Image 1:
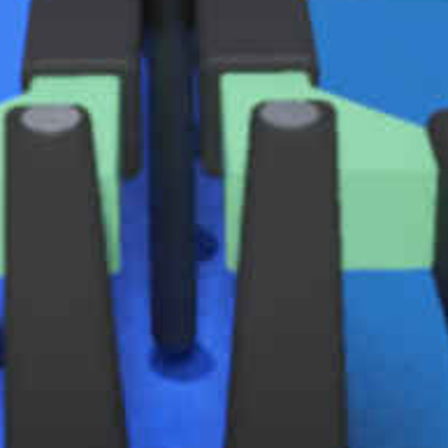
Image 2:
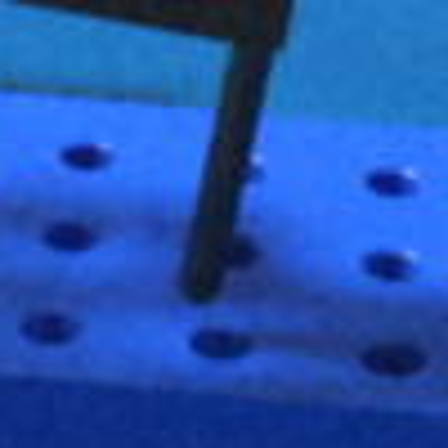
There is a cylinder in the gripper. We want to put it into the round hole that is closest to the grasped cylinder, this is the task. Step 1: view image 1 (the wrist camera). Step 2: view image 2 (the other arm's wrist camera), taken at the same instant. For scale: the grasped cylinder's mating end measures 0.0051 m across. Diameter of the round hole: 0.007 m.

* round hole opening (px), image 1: [181, 357]
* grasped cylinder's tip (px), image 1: [174, 347]
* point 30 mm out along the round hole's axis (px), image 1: [198, 145]
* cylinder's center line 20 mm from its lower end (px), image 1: [171, 189]
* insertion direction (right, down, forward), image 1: [-0.06, 0.83, 0.56]
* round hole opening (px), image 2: [220, 341]
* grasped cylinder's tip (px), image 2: [195, 302]
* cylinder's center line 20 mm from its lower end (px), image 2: [230, 149]
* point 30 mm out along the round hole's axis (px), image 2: [234, 115]
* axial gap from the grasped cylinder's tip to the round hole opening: 4.5 mm
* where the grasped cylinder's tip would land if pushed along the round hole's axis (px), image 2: [193, 334]
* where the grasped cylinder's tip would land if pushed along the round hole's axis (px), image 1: [172, 376]
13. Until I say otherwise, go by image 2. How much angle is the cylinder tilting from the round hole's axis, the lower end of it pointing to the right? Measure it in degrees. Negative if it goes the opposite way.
-8
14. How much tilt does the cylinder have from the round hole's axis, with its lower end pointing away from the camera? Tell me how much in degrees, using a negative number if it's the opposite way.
-4
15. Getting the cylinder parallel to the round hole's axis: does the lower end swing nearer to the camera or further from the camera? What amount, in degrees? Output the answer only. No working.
4 deg further
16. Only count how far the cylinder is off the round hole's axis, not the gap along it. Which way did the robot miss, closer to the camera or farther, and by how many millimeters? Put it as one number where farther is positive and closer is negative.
+1.0 mm
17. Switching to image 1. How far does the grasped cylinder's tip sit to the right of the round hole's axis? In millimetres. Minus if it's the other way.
-0.9
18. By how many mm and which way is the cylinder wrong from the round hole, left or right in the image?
0.9 mm left
